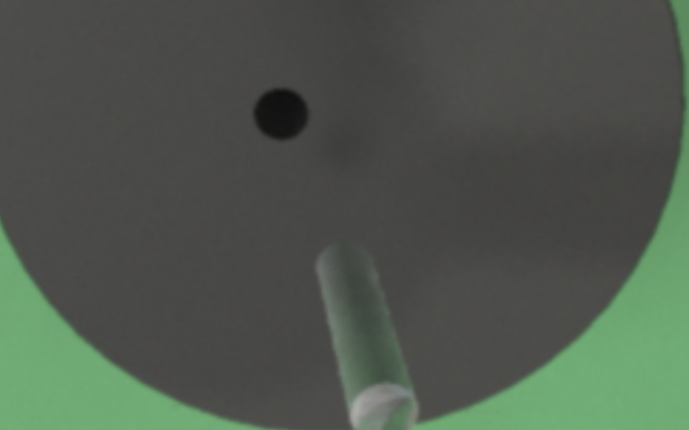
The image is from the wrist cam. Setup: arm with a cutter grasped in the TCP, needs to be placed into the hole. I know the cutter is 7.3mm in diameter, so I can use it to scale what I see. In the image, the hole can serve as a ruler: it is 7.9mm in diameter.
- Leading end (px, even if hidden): [344, 263]
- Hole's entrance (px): [281, 114]
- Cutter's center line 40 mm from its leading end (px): [384, 415]
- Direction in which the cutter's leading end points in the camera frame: [-0.09, -0.39, 0.92]
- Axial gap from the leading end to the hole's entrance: 22.1 mm
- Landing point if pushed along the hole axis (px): [343, 201]
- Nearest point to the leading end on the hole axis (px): [275, 169]

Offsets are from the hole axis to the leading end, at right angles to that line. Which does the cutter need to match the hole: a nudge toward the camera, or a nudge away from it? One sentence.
It needs a nudge toward the camera.

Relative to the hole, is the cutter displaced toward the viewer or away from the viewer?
Away from the viewer

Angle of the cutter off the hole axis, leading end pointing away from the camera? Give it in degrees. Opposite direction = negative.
1

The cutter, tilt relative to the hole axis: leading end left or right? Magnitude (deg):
Left, 6 deg

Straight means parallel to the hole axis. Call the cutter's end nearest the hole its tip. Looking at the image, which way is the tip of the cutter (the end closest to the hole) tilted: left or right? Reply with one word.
left
